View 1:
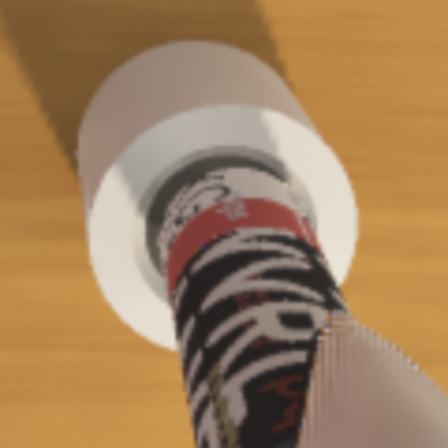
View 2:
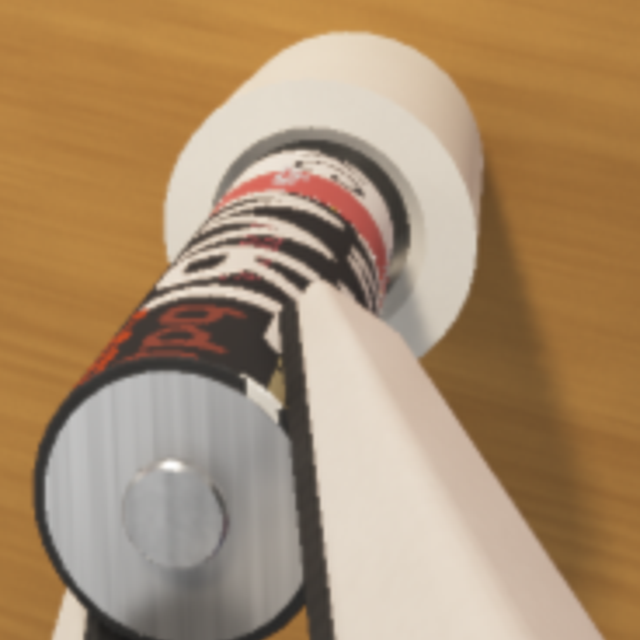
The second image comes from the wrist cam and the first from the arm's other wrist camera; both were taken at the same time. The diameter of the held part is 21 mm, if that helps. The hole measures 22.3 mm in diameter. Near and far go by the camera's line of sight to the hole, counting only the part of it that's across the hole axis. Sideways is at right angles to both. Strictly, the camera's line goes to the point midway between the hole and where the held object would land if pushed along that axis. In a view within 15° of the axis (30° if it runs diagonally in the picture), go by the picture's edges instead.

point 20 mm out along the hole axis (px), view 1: [247, 290]
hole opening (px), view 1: [225, 234]

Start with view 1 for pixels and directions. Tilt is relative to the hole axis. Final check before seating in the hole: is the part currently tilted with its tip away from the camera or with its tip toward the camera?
It is tilted with its tip 2° toward the camera.

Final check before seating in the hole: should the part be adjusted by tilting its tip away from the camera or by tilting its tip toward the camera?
It should be adjusted by tilting its tip 2° away from the camera.
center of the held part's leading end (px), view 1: [234, 237]
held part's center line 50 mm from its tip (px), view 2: [230, 396]
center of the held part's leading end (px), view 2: [305, 237]

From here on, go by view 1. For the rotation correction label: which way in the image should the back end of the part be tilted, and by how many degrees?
Right, 2°

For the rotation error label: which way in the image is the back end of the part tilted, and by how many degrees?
Left, 2°
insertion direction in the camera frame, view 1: [-0.23, -0.35, 0.91]
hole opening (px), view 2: [315, 234]
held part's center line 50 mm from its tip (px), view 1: [291, 420]
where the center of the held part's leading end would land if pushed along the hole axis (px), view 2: [307, 233]
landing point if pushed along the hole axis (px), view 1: [233, 233]
